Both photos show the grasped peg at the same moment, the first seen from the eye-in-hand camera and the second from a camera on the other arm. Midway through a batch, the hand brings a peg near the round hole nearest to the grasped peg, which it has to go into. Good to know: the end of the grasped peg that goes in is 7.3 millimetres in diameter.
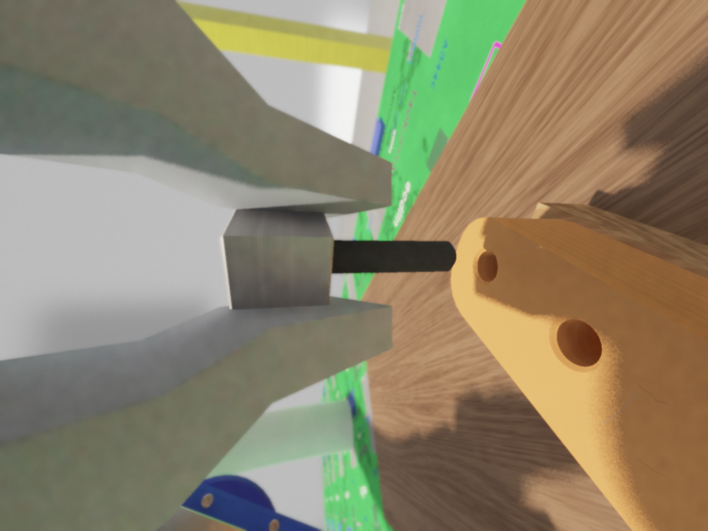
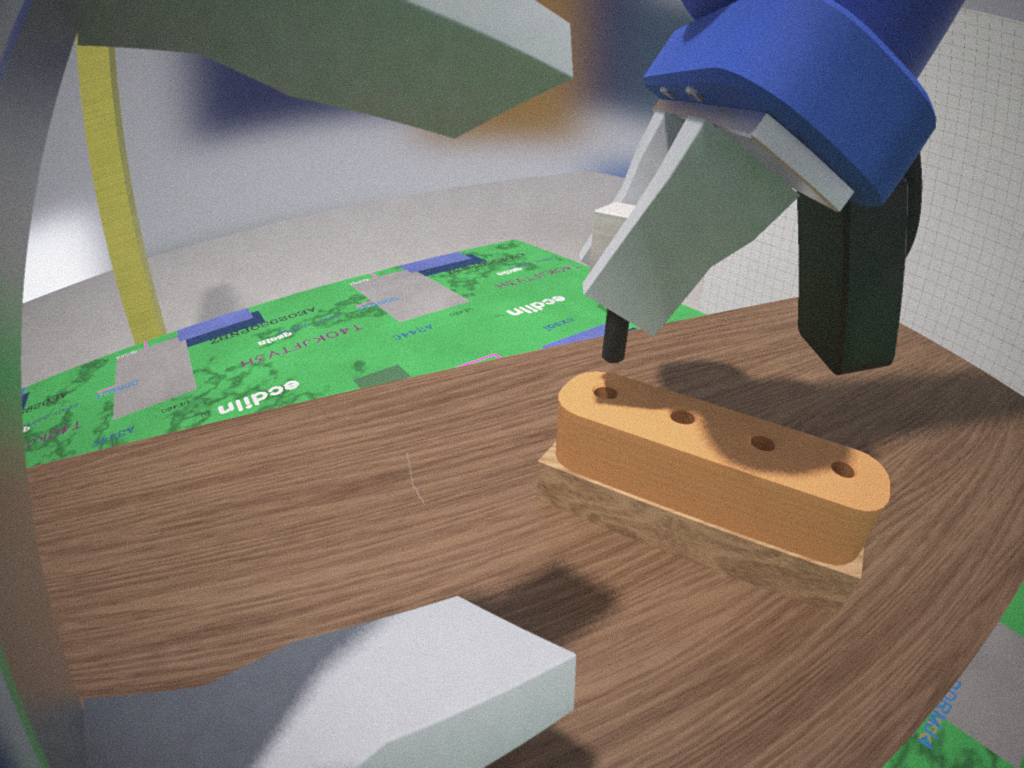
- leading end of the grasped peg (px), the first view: (450, 256)
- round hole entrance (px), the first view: (484, 266)
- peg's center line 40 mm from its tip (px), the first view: (275, 257)
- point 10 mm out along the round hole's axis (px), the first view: (448, 267)
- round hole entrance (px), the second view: (606, 391)
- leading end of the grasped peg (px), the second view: (612, 360)
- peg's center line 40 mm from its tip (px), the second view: (627, 237)
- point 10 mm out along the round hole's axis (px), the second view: (609, 364)
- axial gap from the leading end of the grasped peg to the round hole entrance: 10.1 mm
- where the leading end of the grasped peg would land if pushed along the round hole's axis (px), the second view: (609, 387)
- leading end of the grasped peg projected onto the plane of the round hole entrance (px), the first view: (487, 256)
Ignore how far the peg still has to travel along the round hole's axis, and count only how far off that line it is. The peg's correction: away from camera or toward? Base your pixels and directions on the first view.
Away from the camera.
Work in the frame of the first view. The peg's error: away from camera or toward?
Toward the camera.
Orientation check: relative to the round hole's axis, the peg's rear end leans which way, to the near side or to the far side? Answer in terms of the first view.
near side
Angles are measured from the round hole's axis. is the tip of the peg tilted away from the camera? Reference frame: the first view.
yes
